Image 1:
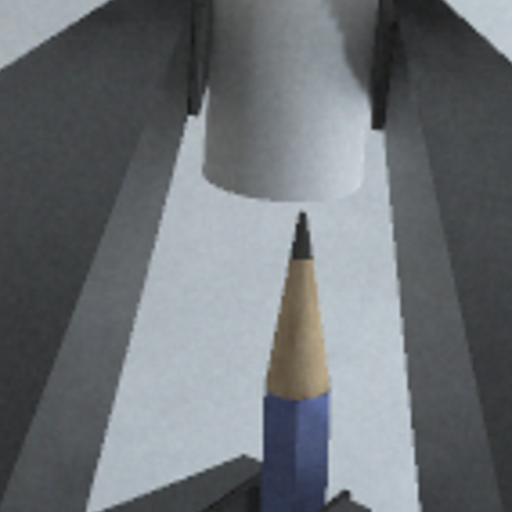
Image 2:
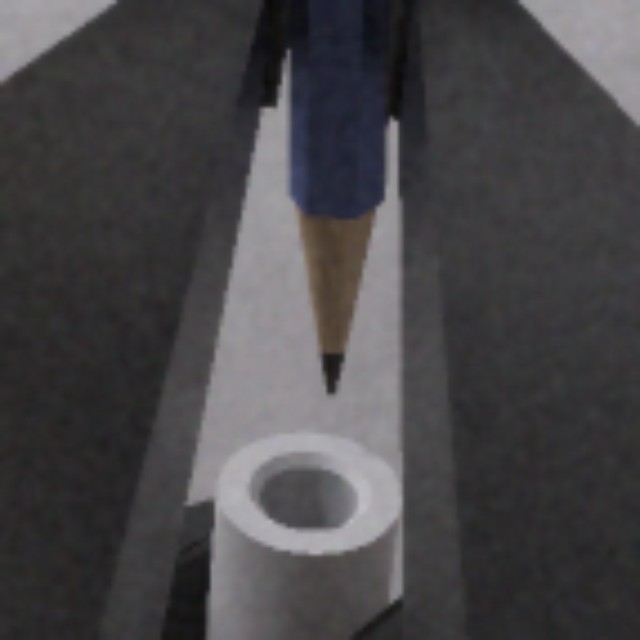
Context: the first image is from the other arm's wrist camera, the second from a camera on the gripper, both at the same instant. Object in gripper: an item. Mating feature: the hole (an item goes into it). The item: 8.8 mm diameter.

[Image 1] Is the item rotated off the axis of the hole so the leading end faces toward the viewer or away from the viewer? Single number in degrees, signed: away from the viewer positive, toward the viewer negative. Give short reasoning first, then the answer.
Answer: Leading end at [302, 212]
30 mm back along its center line: [294, 457]
If it were straight, that would be at [282, 451]
The difference has a component of 6.4 px toward the viewer
At about 4.58 px/mm, that's 6.4 / 4.58 = 1.4 mm
Its tail end leans asin(1.4 / 30) = 3° that way, so its leading end points away from the viewer
=> 3
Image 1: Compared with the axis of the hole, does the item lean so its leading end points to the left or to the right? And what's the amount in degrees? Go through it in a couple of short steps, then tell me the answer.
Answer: Leading end at [302, 212]
30 mm back along its center line: [294, 457]
If it were straight, that would be at [282, 451]
The difference has a component of 12.4 px to the right
At about 8.45 px/mm, that's 12.4 / 8.45 = 1.5 mm
Its tail end leans asin(1.5 / 30) = 3° that way, so its leading end points to the left
=> Left, 3 degrees
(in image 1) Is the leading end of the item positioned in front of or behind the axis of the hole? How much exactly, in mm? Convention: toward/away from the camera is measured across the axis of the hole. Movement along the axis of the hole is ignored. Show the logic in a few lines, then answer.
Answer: Image 1: leading end at [302, 212], hole at [282, 175]
Image 2: leading end at [331, 392], hole at [309, 489]
Let g be the gap along the axis, d the offset away from image 1's camera, and s the offset to the right in image 1
s ≈ 2.6 mm
In image 1 it looks 4.0 mm out along the axis: 0.95 g - 0.31 d = 4.0
In image 2 it looks 8.9 mm out along the axis: 0.78 g + 0.53 d + 0.33 s = 8.9
Solving: g = 6.2 mm, d = 6.1 mm
=> Behind, 6.1 mm
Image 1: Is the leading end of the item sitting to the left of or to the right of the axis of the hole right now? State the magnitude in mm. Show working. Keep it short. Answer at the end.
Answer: Leading end at [302, 212], hole at [282, 175]
Gap along the axis ≈ 6.2 mm
Pushed straight in, it lands at [306, 160]
Its miss has a component of 23.3 px to the right
Scale that way ≈ 9.12 px/mm
Offset = 23.3 / 9.12 = 2.6 mm
=> Right, 2.6 mm
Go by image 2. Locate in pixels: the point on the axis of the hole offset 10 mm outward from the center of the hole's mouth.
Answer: [319, 398]
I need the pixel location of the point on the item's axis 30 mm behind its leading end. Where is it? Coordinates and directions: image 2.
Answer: [338, 104]
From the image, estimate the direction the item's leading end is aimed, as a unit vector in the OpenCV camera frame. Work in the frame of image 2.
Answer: [-0.04, 0.93, 0.37]
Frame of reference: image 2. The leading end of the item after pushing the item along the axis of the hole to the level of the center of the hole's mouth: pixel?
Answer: [325, 446]
